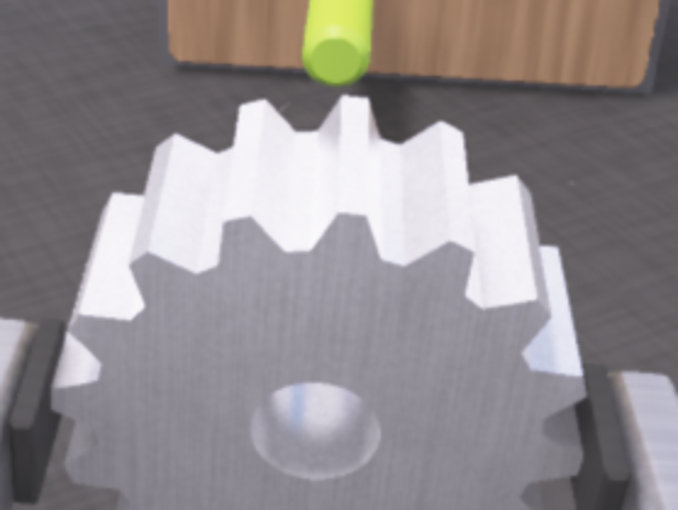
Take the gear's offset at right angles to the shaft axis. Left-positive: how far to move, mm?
1.2 mm
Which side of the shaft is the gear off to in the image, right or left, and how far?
Right, 1.2 mm
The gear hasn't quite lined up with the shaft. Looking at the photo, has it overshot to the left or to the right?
It has overshot to the right.
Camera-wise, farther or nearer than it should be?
Farther
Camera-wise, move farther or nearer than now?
Nearer
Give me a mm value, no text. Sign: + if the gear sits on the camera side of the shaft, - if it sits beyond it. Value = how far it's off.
-2.9
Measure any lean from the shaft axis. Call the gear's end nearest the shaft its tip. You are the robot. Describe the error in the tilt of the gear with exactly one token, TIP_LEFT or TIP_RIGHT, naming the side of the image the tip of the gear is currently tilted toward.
TIP_LEFT
